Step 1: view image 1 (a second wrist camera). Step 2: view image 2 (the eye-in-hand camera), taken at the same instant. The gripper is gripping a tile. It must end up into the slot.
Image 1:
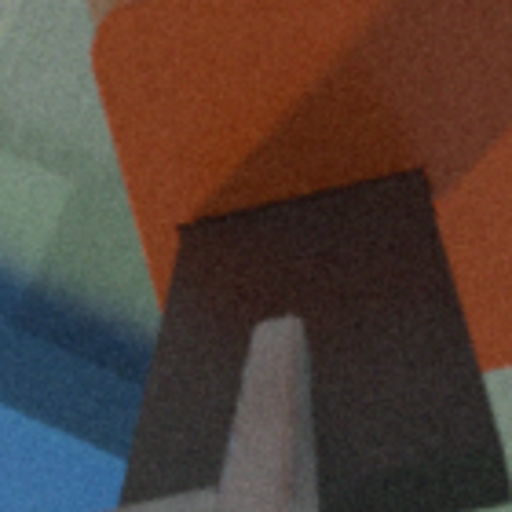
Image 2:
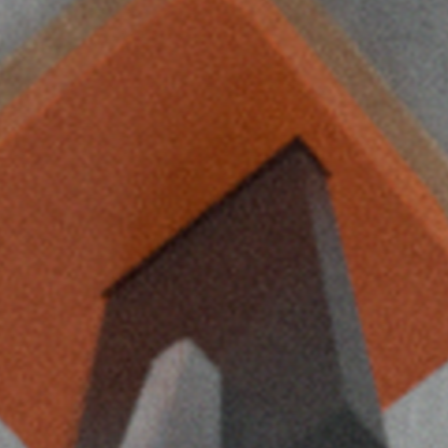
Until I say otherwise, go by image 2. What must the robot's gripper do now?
It's lined up and straight, so guide it straight in.
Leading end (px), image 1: (306, 220)
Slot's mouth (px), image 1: (307, 220)
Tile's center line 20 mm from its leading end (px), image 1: (308, 266)
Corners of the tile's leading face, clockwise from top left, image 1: (182, 228), (422, 171), (432, 211), (192, 267)
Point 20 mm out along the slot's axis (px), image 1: (308, 265)
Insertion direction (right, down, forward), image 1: [0.00, -0.25, 0.97]
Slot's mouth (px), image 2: (213, 236)
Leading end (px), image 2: (215, 241)
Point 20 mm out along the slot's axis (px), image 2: (213, 284)
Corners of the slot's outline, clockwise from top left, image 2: (97, 296), (298, 135), (332, 176), (132, 334)
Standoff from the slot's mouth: 1.2 mm
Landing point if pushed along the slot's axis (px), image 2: (215, 238)
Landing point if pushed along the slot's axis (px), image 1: (306, 217)
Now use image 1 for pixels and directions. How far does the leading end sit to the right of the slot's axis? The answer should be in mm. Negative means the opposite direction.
0.0
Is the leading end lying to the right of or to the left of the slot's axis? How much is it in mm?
0.0 mm
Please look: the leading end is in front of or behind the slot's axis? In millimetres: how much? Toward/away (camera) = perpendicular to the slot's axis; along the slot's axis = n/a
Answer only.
0.4 mm in front
